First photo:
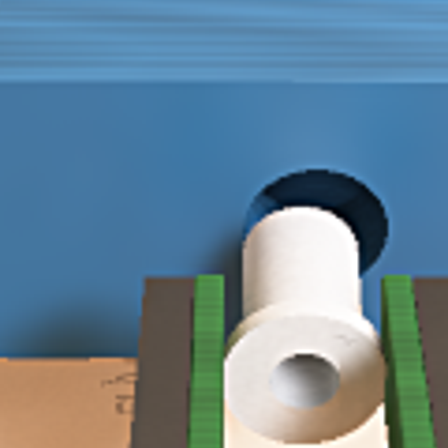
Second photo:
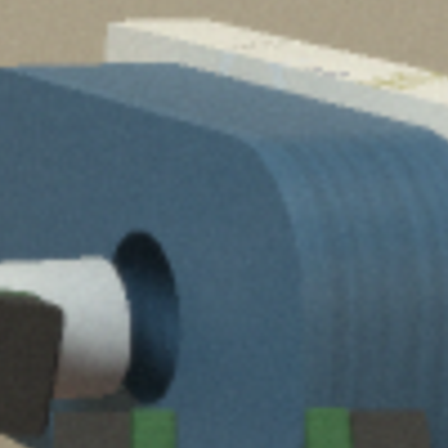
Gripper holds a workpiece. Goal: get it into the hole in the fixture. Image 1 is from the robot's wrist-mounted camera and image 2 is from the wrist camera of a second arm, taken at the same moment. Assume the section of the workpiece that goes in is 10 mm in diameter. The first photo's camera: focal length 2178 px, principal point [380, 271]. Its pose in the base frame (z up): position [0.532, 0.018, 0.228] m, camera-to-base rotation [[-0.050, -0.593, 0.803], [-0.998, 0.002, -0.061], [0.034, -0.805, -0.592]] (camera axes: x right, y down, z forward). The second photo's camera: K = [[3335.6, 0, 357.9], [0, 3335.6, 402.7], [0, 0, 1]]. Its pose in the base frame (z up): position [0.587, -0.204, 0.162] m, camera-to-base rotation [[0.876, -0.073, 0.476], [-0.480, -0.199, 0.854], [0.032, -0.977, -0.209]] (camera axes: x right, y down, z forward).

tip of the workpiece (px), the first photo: [300, 254]
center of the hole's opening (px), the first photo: [315, 230]
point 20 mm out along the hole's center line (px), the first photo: [322, 374]
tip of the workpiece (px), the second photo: [101, 326]
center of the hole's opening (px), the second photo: [142, 317]
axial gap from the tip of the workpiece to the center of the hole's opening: 3 mm
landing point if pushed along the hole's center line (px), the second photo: [134, 324]
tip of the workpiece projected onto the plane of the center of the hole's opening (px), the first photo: [299, 237]

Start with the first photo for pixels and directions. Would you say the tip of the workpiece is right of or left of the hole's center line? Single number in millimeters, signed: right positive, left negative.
-1

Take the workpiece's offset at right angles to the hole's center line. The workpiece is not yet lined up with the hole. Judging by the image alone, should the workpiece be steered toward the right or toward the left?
Toward the right

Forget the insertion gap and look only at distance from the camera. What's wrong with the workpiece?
Too far from the camera.
